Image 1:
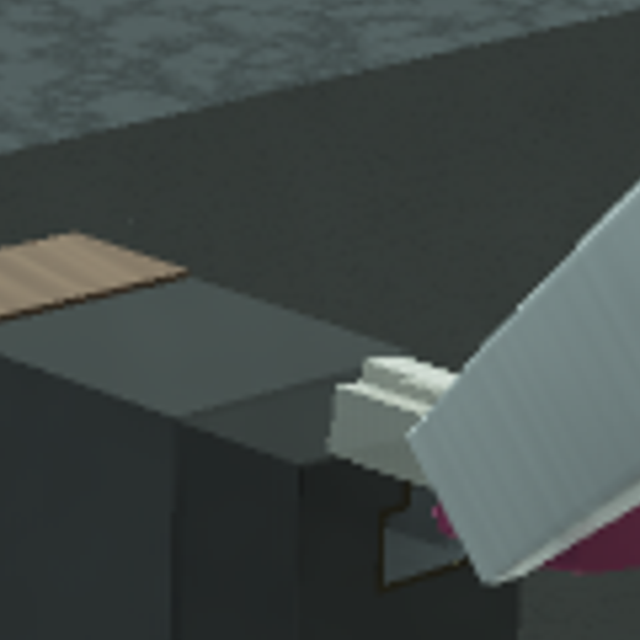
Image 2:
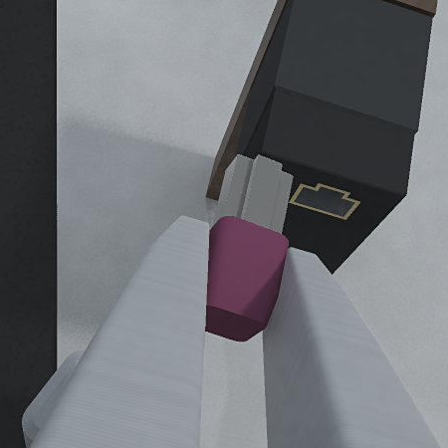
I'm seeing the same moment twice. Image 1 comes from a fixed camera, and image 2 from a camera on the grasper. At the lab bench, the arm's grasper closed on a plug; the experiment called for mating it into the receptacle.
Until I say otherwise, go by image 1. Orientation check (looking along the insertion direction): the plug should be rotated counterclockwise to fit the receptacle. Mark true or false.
True
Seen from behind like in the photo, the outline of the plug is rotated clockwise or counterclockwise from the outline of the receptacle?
clockwise
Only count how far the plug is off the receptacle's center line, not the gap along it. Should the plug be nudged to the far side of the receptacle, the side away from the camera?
Yes
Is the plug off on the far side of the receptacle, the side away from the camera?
No
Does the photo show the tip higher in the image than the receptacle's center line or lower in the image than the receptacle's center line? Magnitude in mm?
9.6 mm higher
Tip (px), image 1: [373, 413]
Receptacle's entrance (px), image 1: [427, 537]
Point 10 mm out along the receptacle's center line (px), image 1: [500, 564]
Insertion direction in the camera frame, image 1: [-0.80, -0.28, 0.53]
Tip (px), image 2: [259, 171]
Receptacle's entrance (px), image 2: [324, 202]
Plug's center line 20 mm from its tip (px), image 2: [239, 263]
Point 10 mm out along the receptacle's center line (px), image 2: [317, 240]
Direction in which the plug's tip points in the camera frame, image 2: [0.21, -0.90, 0.38]
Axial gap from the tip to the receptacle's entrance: 10.0 mm
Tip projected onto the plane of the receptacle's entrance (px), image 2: [268, 129]
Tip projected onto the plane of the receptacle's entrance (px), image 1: [298, 387]
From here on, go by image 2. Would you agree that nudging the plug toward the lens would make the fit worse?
Yes
